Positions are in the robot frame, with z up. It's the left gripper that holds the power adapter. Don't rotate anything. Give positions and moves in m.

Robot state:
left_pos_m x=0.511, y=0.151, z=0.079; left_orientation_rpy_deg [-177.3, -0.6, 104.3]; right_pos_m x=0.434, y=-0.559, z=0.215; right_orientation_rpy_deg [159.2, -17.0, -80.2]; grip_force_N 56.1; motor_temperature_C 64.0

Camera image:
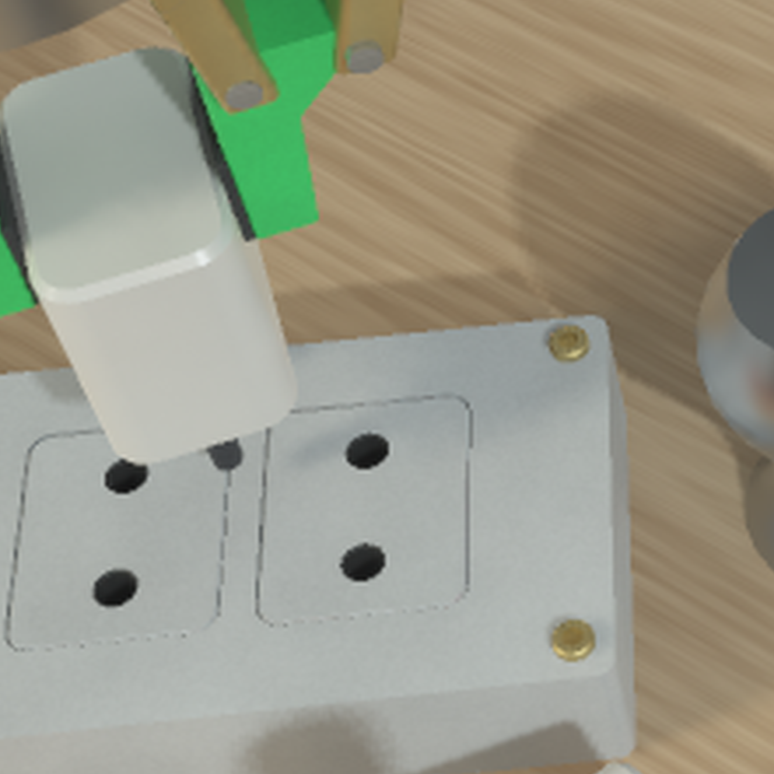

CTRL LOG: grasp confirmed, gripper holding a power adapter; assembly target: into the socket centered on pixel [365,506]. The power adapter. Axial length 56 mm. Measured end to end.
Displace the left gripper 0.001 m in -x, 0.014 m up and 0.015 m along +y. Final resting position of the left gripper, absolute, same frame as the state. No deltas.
x=0.510, y=0.166, z=0.093
